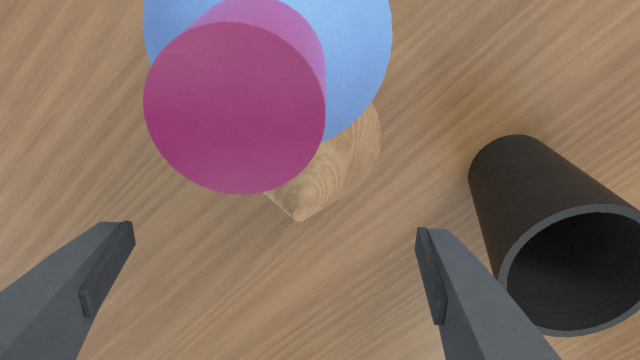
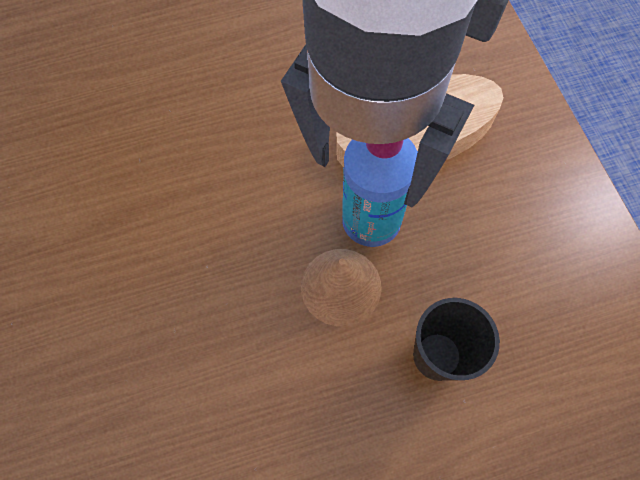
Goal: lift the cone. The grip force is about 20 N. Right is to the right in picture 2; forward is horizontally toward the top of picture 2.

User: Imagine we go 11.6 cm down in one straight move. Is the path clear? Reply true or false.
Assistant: false
